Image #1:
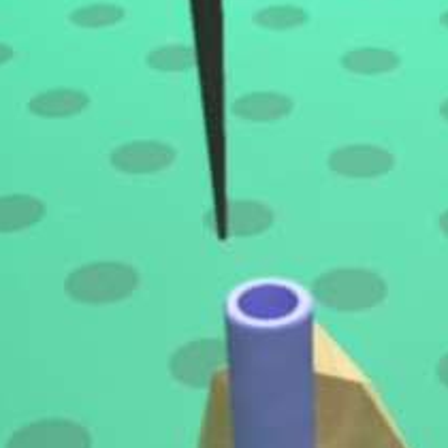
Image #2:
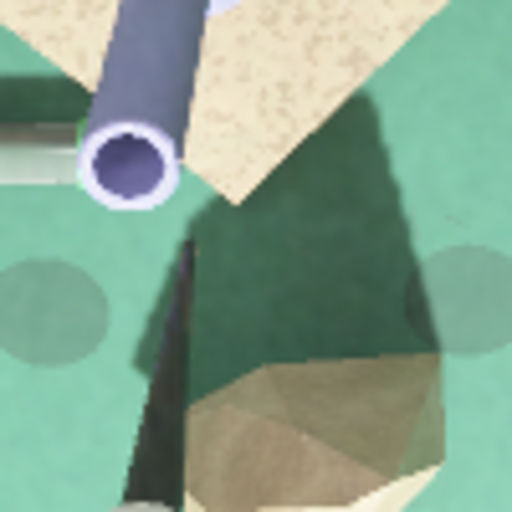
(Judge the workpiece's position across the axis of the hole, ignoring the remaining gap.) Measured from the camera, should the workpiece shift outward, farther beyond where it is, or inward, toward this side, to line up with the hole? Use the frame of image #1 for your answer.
Inward
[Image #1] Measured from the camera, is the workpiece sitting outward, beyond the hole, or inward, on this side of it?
Outward
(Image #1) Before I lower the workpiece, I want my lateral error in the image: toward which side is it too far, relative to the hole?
The left.
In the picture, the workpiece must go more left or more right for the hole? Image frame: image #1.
More right
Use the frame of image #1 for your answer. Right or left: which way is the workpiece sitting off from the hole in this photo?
left
